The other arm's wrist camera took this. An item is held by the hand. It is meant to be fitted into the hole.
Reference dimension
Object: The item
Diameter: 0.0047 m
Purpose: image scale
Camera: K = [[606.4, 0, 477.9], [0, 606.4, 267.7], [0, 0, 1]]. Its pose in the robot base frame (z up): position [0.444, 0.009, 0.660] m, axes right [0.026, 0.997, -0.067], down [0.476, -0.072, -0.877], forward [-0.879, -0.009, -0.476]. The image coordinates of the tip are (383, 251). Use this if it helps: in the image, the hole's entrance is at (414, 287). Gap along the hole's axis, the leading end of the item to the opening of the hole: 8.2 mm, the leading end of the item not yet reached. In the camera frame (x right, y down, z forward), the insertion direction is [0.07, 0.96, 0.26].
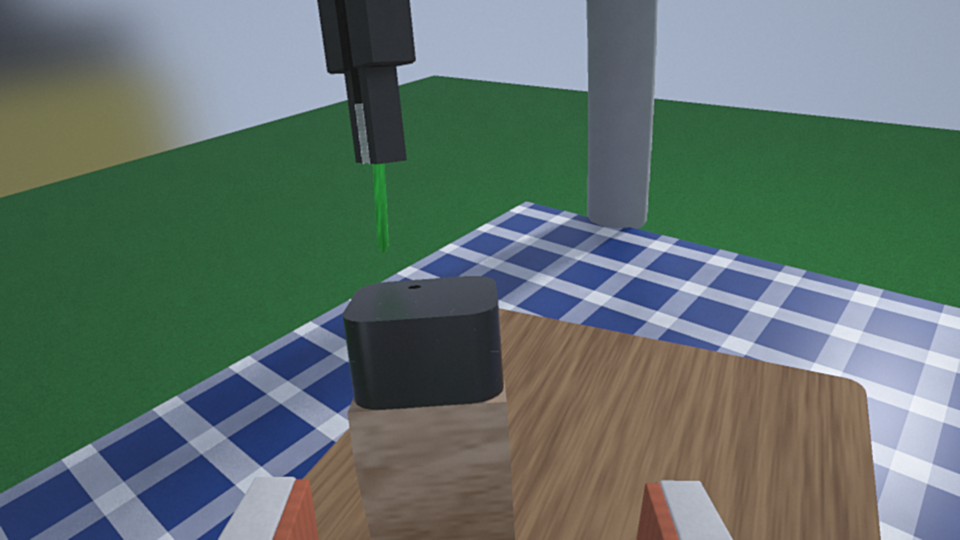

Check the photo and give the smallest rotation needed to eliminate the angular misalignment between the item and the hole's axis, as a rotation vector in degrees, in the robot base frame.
[3, 0, 1]
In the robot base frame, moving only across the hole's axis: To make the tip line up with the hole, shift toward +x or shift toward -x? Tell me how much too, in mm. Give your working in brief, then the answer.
Move to the right ≈ 10.6 mm, along [-0.14, 0.99, -0.03]
Move further from the camera ≈ -29.1 mm, along [-0.96, -0.14, -0.23]
x: 10.6 × -0.14 + -29.1 × -0.96 = 26.5 mm
So: +x, 26.5 mm
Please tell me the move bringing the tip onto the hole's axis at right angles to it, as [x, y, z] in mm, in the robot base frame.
[26.5, 14.7, 6.3]
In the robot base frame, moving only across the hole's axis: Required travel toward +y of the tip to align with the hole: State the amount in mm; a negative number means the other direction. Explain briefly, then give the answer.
Move to the right ≈ 10.6 mm, along [-0.14, 0.99, -0.03]
Move further from the camera ≈ -29.1 mm, along [-0.96, -0.14, -0.23]
y: 10.6 × 0.99 + -29.1 × -0.14 = 14.6 mm
So: 14.6
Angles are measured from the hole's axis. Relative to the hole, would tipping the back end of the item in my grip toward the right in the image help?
No
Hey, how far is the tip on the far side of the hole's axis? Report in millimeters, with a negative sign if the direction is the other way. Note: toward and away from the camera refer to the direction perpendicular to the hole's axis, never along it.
29.1
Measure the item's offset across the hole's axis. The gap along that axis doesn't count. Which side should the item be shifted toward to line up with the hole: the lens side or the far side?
the lens side
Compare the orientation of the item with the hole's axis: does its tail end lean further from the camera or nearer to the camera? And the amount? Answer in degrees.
Nearer, 1°
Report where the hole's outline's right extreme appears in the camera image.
(421, 286)
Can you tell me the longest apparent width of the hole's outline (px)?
13 px
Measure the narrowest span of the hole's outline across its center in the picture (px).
4 px
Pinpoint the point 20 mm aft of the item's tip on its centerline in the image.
(380, 203)
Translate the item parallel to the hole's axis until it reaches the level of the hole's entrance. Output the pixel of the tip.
(385, 270)
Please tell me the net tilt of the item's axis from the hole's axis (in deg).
4°
